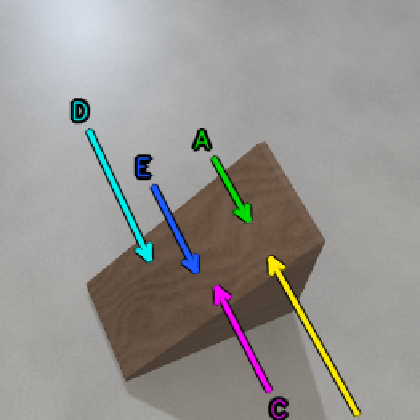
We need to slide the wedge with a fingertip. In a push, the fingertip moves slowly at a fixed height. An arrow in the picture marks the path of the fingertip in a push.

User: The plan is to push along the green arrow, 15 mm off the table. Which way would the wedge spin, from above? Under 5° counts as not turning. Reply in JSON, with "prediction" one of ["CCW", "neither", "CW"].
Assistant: {"prediction": "CW"}
